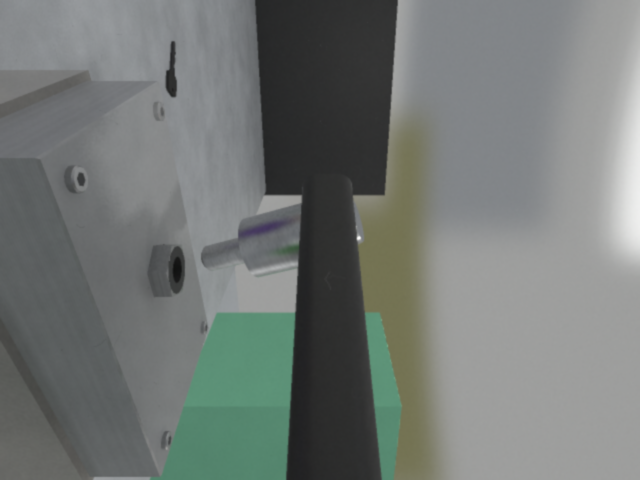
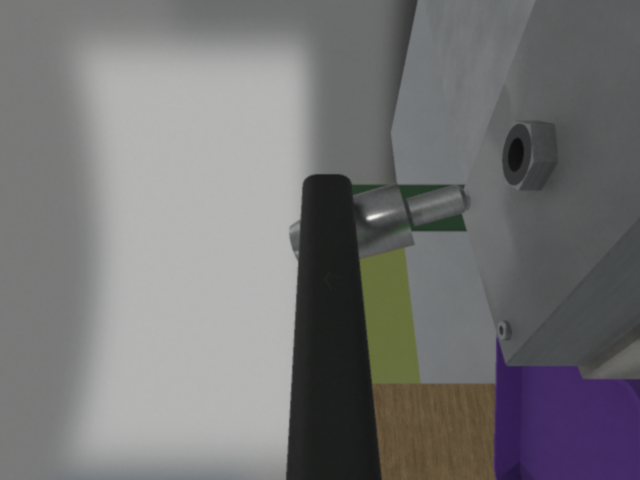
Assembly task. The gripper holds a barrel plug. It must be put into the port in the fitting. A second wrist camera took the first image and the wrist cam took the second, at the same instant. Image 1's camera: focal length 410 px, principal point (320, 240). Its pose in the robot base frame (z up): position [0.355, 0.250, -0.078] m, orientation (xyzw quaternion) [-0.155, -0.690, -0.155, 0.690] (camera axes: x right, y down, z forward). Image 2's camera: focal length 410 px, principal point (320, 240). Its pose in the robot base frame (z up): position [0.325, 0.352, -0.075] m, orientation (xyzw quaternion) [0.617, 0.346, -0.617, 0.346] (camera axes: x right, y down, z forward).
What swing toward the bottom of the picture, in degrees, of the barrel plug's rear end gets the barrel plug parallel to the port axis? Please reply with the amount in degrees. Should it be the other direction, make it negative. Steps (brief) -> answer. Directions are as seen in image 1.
Tip at (205, 259)
30 mm back along its center line: (341, 225)
If it were straight, that would be at (347, 259)
The difference has a component of 31.8 px toward the top of the picture
At about 4.92 px/mm, that's 31.8 / 4.92 = 6.5 mm
Its rear end leans asin(6.5 / 30) = 13° that way, so its tip points toward the bottom of the picture
So: 13
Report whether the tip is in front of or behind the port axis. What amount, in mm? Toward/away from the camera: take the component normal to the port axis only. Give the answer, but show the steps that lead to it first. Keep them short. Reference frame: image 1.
Image 1: tip at (205, 259), port at (177, 269)
Image 2: tip at (464, 197), port at (515, 155)
Let g be the gap along the axis, d the offset away from image 1's camera, and s the offset downward in image 1
s ≈ -2.3 mm
In image 1 it looks 5.7 mm out along the axis: 0.94 g + 0.33 d = 5.7
In image 2 it looks 7.7 mm across the axis (down is positive): -0.97 d - 0.25 s = 7.7
Solving: g = 8.6 mm, d = -7.3 mm
So: In front, 7.3 mm
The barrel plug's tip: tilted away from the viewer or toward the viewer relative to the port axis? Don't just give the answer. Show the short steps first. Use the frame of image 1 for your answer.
If it were straight, the barrel plug would be seen about 74° from end-on
It's seen about 60° from end-on
Its rear end leans 74 - 60 = 14° toward the viewer, so its tip points away from the viewer
So: Away
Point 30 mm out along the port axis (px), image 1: (307, 269)
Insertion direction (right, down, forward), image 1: [-1.00, 0.00, 0.00]
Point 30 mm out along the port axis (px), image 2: (349, 155)
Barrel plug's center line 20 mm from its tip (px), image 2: (360, 226)
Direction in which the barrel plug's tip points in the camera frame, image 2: [0.94, -0.26, -0.20]
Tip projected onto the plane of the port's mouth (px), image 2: (510, 197)
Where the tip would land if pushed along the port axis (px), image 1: (165, 259)
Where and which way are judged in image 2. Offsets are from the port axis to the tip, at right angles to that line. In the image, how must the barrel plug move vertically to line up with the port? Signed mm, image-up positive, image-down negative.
+7.6 mm
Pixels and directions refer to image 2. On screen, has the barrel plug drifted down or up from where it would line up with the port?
Down
